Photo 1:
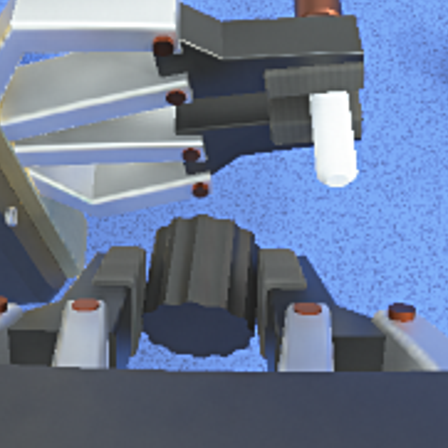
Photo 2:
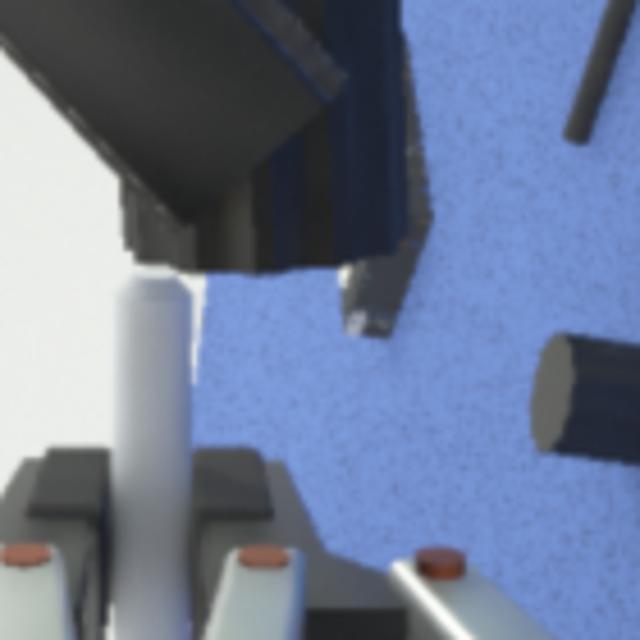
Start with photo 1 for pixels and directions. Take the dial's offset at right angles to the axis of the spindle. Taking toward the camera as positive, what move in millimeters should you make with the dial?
11.2 mm

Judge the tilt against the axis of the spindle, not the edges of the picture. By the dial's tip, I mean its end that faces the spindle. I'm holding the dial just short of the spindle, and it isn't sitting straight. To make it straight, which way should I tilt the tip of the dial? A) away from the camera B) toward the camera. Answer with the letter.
B

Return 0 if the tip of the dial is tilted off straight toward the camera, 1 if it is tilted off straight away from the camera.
1

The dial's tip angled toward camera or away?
away

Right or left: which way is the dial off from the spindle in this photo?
It's off to the left.

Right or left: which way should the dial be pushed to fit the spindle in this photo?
It should be pushed to the right.

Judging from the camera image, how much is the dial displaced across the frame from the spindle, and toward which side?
28.0 mm toward the left

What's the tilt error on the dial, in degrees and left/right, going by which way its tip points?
4.3° right

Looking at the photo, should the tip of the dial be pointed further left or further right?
It should be pointed further left.

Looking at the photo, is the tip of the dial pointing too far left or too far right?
It's pointing too far right.
